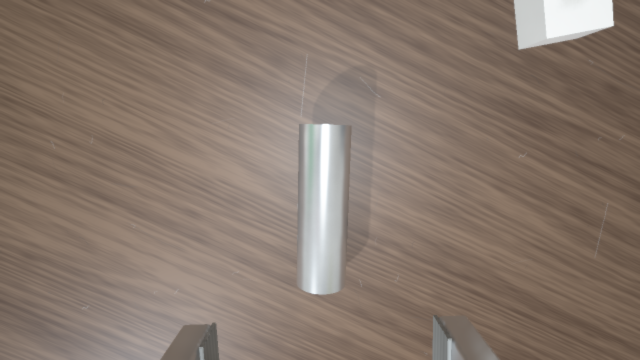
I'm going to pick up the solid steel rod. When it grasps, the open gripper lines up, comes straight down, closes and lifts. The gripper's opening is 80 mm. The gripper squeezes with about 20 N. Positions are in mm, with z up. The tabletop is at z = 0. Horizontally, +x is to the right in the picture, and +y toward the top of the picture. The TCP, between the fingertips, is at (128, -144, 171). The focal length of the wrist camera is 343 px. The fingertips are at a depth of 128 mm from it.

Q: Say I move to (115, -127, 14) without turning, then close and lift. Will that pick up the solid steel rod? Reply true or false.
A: true

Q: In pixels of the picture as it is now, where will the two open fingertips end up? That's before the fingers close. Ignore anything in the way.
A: (256, 206) and (354, 203)

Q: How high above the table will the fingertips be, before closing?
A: 14 mm

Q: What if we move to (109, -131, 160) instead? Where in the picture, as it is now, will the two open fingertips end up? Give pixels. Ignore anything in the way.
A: (176, 298) and (376, 291)

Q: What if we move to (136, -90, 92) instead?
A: (266, 173) and (404, 169)
